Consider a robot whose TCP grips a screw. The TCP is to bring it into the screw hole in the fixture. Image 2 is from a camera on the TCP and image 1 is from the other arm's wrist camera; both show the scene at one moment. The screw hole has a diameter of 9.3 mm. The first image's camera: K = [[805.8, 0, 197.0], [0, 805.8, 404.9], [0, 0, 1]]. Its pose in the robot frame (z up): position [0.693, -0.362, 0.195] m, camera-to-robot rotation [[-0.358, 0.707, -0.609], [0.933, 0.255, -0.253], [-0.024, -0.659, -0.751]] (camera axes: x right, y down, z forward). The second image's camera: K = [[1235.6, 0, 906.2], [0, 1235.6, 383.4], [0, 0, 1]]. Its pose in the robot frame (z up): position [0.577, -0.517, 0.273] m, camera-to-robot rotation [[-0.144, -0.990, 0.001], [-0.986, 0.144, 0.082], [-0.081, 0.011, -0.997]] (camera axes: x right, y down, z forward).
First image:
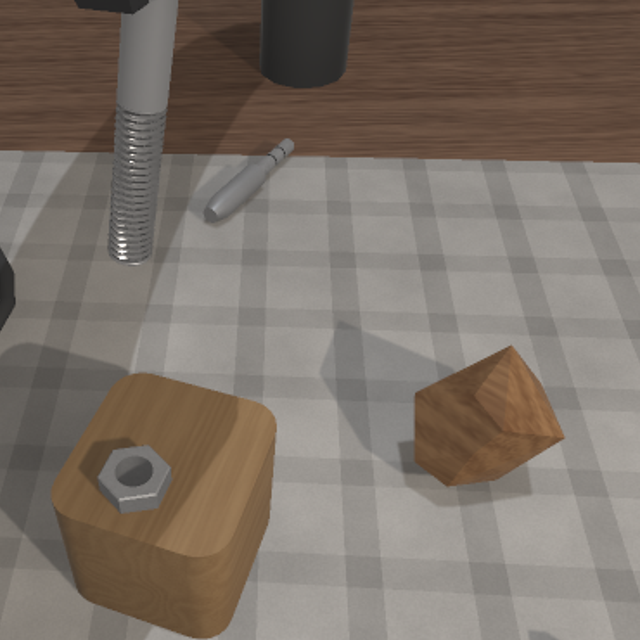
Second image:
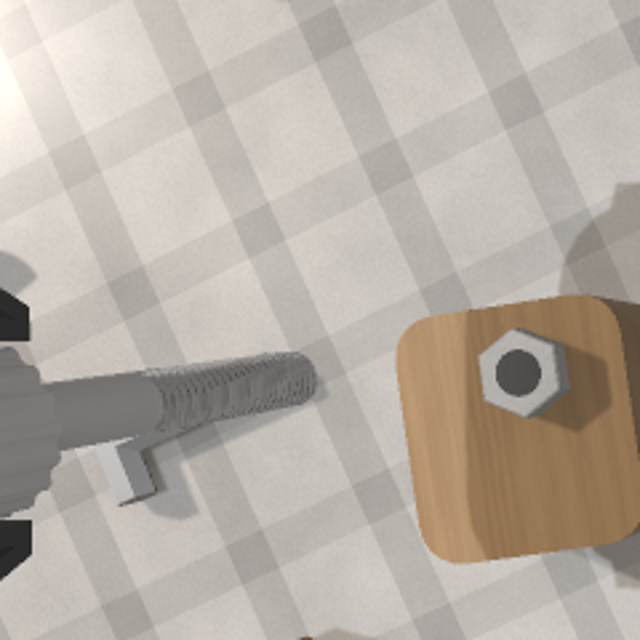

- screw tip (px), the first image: (129, 253)
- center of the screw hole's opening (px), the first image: (134, 471)
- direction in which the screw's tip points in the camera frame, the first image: [-0.13, 0.68, 0.72]
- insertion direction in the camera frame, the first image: [0.02, 0.66, 0.75]
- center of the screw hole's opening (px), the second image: (518, 373)
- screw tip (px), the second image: (294, 378)
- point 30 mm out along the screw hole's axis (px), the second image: (449, 373)
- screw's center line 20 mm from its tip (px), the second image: (187, 395)
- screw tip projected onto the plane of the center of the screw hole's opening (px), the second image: (491, 375)
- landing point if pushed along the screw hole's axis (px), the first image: (154, 478)
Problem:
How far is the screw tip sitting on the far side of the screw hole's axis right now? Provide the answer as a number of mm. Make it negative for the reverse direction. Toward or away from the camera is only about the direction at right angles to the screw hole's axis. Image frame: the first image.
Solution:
-2.9
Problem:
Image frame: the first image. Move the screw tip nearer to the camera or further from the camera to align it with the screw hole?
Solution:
further
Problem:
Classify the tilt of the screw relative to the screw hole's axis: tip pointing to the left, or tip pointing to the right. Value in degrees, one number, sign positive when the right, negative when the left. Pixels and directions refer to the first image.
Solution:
-9
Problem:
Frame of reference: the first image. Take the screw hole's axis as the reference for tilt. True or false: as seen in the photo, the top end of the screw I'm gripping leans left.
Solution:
False
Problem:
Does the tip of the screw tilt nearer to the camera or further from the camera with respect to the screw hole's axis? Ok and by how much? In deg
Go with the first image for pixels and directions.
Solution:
1° nearer
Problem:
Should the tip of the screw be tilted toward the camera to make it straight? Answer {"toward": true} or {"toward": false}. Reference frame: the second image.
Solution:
{"toward": false}
